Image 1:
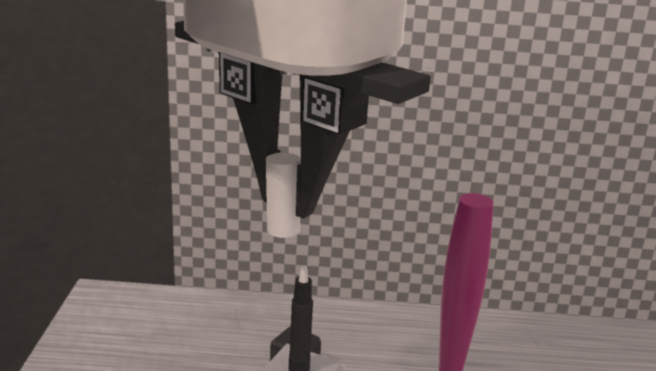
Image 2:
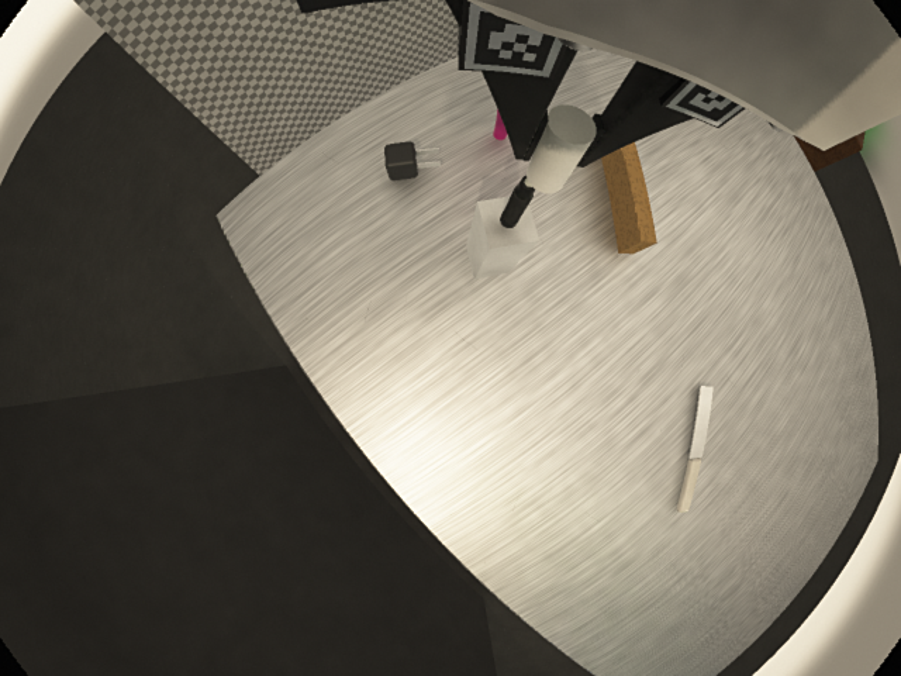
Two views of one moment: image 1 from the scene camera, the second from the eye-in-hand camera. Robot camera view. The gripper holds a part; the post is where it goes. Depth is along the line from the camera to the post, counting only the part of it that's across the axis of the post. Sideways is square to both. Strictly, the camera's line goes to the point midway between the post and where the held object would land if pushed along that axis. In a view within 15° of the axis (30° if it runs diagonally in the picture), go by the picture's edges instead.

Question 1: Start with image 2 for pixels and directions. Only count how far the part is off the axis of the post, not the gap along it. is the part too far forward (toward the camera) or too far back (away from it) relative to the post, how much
too far forward, 11 mm

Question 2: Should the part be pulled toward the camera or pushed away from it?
pushed

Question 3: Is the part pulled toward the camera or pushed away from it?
pulled

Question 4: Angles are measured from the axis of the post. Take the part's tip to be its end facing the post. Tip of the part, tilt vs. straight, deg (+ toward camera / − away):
-1.7°

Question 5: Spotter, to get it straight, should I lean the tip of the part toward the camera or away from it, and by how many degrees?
Toward the camera, 1.7°

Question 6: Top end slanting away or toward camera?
toward

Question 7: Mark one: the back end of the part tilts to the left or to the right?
left

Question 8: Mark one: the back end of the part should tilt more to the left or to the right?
right

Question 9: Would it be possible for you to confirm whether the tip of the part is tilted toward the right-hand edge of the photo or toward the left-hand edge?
It is tilted toward the right-hand edge.
